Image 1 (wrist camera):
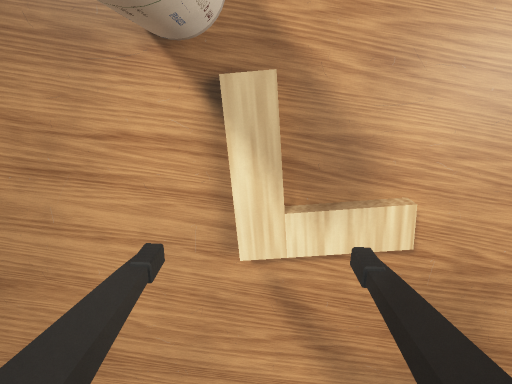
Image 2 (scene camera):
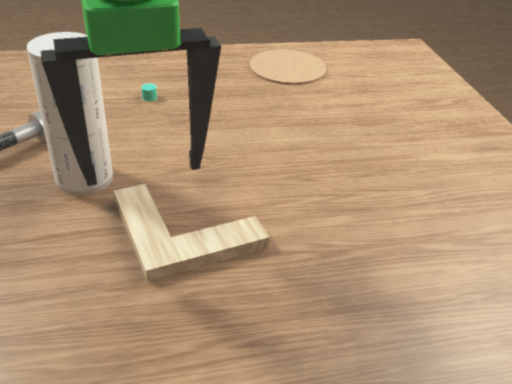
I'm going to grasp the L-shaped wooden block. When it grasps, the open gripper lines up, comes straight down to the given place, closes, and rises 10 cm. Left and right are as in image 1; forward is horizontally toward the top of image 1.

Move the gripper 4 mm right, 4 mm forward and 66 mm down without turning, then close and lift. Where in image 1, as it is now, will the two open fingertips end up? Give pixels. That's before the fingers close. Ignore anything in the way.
(204, 190) and (324, 192)

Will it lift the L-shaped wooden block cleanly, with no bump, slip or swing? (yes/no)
yes

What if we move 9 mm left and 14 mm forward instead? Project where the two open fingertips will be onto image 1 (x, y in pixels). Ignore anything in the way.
(136, 217) and (329, 221)

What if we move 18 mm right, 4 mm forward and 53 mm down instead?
(227, 197) and (357, 199)

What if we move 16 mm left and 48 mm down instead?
(161, 207) and (293, 209)

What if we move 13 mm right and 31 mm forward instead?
(195, 172) and (398, 175)
